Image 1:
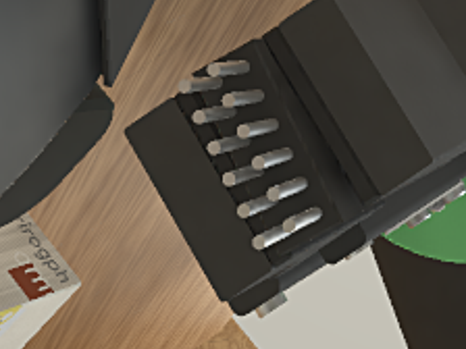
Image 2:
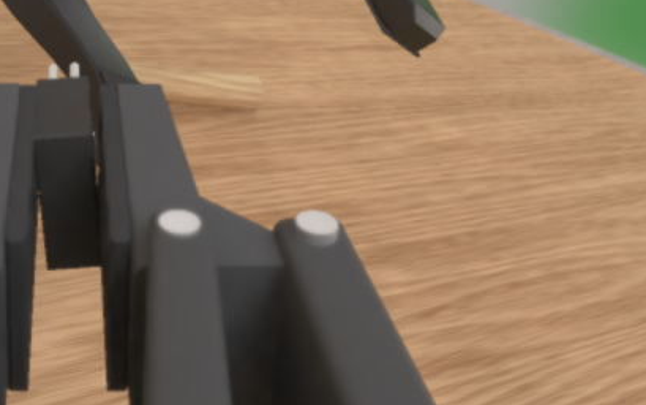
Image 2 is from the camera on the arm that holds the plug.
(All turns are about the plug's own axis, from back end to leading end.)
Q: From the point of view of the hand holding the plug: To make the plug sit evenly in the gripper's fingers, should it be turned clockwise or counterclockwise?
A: clockwise
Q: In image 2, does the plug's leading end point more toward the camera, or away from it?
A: away
